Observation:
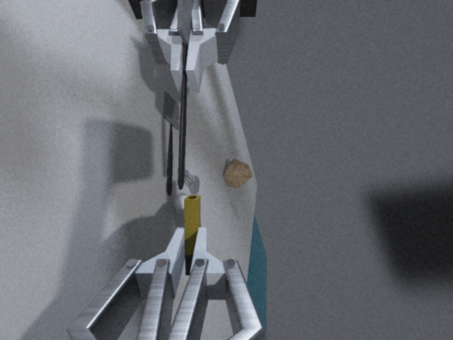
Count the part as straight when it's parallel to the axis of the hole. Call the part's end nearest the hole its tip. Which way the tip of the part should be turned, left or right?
It should be turned to the right.
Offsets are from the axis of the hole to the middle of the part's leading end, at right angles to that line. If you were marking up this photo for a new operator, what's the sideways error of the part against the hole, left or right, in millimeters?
Left, 7.6 mm
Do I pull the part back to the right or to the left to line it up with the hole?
right
